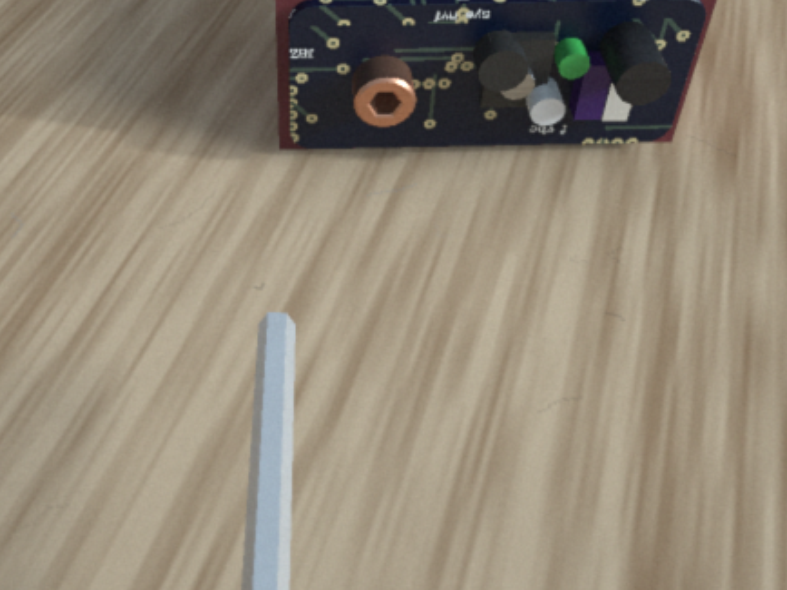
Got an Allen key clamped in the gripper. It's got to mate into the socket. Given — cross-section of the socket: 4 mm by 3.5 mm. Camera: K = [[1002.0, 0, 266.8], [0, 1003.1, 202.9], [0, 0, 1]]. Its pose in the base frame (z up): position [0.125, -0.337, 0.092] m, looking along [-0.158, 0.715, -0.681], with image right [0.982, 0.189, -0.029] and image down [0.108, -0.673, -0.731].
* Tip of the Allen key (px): [277, 322]
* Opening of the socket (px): [385, 104]
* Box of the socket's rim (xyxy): [370, 93, 400, 115]
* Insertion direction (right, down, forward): [0.00, -0.68, 0.73]
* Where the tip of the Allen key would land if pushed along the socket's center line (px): [276, 72]
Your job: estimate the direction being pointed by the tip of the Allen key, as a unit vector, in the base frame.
[-0.15, 0.98, -0.10]
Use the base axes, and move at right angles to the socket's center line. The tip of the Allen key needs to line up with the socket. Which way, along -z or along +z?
-z
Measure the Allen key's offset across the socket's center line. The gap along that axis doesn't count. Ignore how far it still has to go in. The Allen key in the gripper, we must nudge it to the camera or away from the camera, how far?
Away from the camera, 6 mm.
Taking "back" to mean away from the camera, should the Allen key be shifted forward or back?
back
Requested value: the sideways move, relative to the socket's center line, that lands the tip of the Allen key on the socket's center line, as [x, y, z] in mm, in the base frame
[13.6, 2.6, -5.4]
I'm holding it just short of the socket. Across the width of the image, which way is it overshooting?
To the left.
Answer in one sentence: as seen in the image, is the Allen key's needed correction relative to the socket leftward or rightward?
Its needed correction is rightward.
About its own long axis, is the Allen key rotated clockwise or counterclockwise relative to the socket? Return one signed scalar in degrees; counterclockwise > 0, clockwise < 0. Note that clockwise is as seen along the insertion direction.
-2
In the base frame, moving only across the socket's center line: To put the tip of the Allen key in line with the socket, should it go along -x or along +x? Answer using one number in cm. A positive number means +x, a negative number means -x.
1.4
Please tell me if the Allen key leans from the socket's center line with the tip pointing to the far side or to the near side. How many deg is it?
6° to the far side
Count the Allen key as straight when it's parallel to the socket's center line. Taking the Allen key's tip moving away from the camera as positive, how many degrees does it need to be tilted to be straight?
-6°
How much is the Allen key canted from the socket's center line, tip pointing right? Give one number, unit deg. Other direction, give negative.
1
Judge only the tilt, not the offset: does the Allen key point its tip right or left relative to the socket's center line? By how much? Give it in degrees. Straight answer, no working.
1° right
